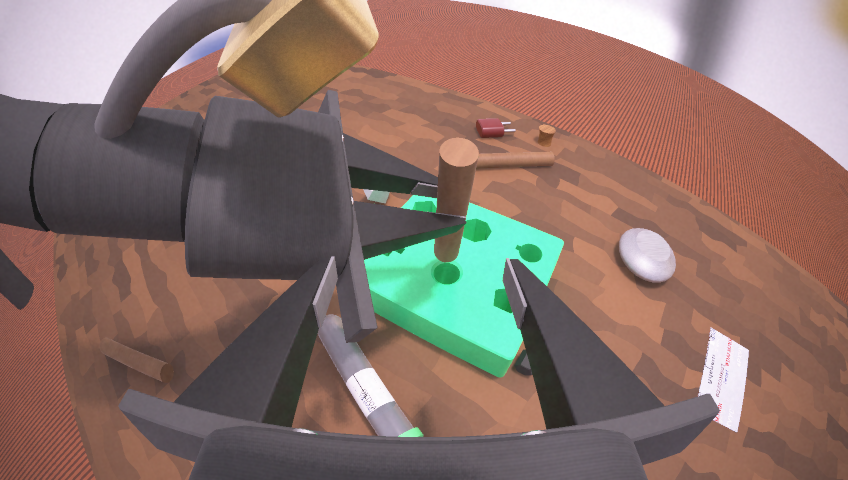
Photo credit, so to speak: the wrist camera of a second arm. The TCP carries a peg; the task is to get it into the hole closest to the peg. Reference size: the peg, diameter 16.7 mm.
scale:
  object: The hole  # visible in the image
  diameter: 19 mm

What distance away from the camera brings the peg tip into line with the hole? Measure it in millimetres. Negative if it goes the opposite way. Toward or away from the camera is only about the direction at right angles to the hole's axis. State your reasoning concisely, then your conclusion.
Tip at [446, 251], hole at [446, 271]
Gap along the axis ≈ 19.6 mm
Pushed straight in, it lands at [445, 268]
Its miss has a component of 3.2 px farther from the camera
Scale that way ≈ 1.14 px/mm
Offset = 3.2 / 1.14 = 2.8 mm
Answer: -2.8

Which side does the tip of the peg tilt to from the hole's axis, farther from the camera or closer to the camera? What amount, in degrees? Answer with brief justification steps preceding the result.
If it were straight, the peg would be seen about 40° from end-on
It's seen about 26° from end-on
Its upper end leans 40 - 26 = 14° closer to the camera, so its tip points farther from the camera
Answer: 14 deg farther

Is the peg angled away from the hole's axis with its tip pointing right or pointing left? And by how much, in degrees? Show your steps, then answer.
Tip at [446, 251]
50 mm back along its center line: [451, 210]
If it were straight, that would be at [448, 194]
The difference has a component of 3.7 px right
At about 1.82 px/mm, that's 3.7 / 1.82 = 2.0 mm
Its upper end leans asin(2.0 / 50) = 2° that way, so its tip points left
Answer: 2 deg left
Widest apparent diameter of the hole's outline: 27 px
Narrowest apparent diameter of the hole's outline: 22 px
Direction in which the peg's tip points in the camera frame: [0.00, 0.46, 0.89]
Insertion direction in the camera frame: [0.02, 0.66, 0.75]
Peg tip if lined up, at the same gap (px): [447, 254]
